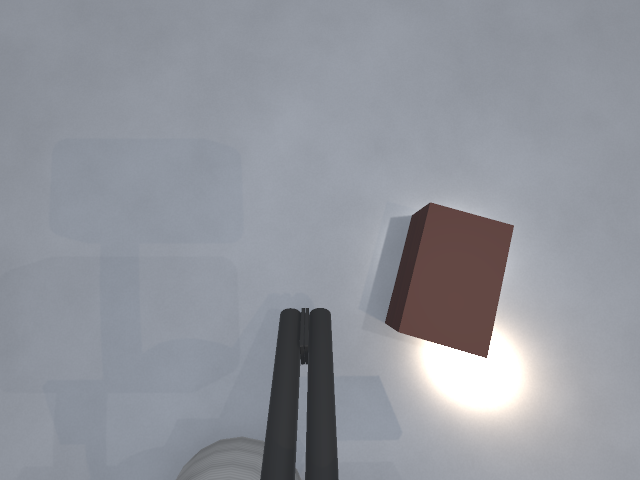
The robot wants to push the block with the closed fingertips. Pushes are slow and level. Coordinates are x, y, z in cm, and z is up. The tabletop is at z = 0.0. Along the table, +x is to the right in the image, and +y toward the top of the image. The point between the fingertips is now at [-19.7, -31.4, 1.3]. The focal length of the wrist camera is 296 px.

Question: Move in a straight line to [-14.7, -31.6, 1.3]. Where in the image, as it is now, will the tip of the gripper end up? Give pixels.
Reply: [436, 322]

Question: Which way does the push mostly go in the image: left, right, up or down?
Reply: right

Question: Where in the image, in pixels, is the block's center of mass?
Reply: [444, 277]

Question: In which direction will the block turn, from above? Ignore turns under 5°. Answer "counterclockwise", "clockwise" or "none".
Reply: counterclockwise

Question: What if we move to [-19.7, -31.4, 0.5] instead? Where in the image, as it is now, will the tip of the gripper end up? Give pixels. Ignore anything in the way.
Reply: [306, 314]

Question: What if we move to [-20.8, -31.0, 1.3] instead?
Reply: [275, 307]

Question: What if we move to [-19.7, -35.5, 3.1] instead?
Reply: [302, 464]

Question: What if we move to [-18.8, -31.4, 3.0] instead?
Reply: [331, 324]
